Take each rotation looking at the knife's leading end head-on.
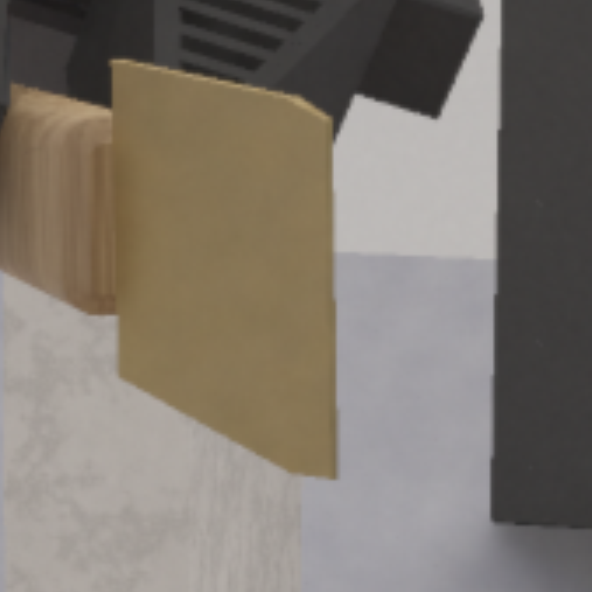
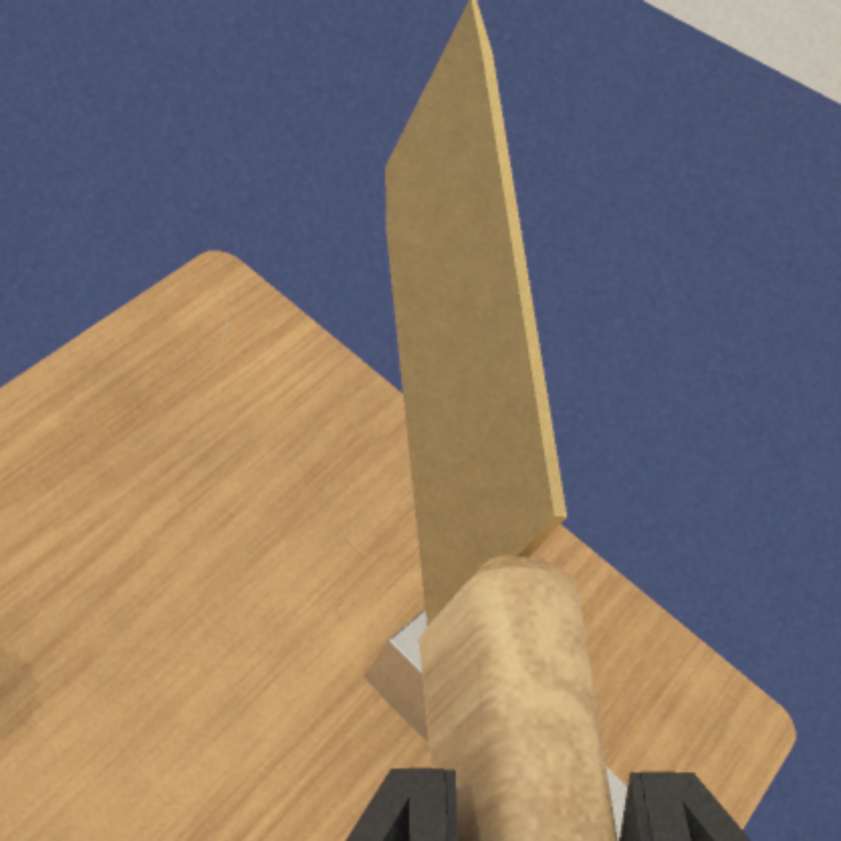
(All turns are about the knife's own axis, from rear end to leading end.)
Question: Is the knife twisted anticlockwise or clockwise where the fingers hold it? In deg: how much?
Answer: anticlockwise, 19°
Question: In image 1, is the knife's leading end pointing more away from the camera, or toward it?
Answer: toward
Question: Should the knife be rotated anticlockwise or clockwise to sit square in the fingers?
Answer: clockwise
